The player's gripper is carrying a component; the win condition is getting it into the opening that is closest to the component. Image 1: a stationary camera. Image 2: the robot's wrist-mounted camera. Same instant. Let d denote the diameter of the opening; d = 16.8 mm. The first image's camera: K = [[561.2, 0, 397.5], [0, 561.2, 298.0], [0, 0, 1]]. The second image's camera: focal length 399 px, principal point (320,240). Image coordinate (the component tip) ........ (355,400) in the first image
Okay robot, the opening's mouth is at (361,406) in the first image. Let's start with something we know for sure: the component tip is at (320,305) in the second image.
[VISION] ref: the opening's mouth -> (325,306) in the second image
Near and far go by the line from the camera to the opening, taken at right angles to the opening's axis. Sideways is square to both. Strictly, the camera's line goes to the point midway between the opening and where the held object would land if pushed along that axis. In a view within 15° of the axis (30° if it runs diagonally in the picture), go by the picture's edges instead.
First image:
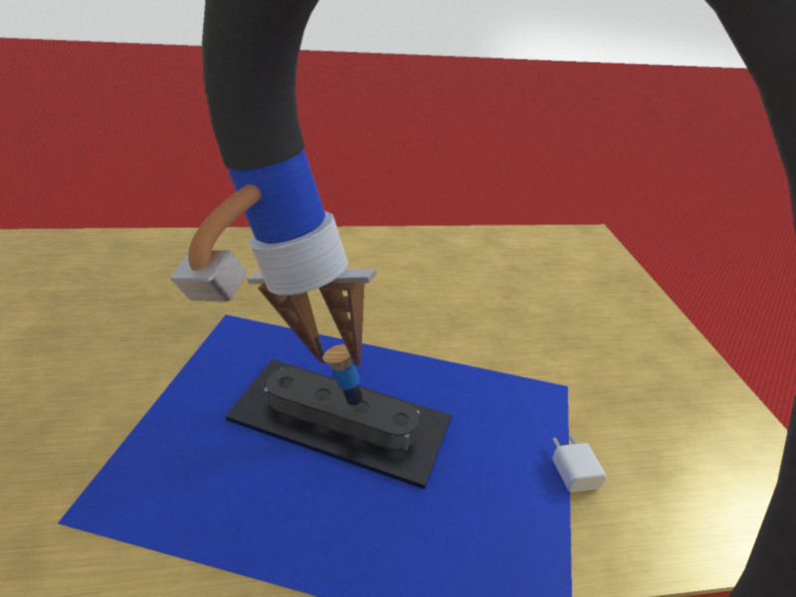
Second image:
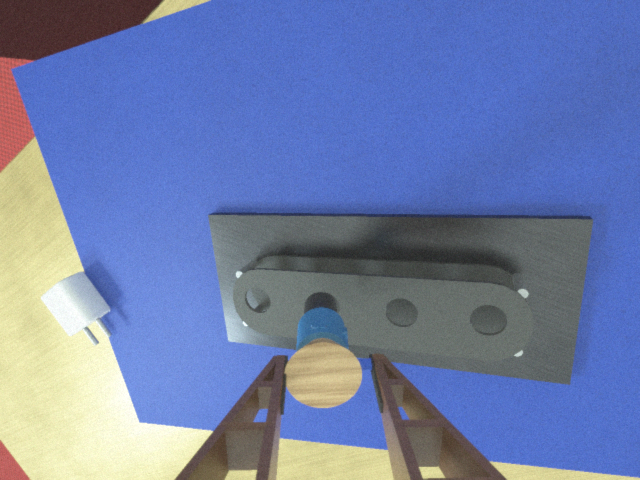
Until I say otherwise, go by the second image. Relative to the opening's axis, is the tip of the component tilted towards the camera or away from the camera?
Away

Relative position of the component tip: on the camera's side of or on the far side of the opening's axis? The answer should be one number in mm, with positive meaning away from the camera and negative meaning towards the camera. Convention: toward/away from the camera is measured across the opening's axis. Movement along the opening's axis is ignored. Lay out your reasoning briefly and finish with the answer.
The second image: tip at (320,305), opening at (325,306)
The first image: tip at (355,400), opening at (361,406)
Let g be the gap along the axis, d the offset away from the second image's camera, and s the offset to the right in the second image
s ≈ -2.2 mm
In the second image it looks 1.2 mm out along the axis: 0.55 g + 0.84 d + 0.01 s = 1.2
In the first image it looks -6.3 mm across the axis (right is positive): 0.81 d - 0.58 s = -6.3
Solving: g = 16.5 mm, d = -9.4 mm
=> -9.4

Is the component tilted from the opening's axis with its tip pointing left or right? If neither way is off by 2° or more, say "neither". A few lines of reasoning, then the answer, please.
Tip at (320,305)
50 mm back along its center line: (322,366)
If it were straight, that would be at (280,363)
The difference has a component of 36.4 px right
At about 2.57 px/mm, that's 36.4 / 2.57 = 14.2 mm
Its rear end leans asin(14.2 / 50) = 16° that way, so its tip points left
=> Left

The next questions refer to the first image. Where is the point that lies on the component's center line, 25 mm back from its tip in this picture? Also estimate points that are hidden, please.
(347,379)

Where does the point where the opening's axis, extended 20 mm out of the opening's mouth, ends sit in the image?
(362,392)

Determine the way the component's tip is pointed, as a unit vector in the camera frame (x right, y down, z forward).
[0.24, 0.85, 0.47]

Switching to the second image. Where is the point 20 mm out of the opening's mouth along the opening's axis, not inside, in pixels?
(313,324)

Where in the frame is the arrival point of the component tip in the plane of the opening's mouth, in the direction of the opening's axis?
(329,291)

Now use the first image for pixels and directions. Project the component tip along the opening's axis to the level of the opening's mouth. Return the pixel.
(354,411)
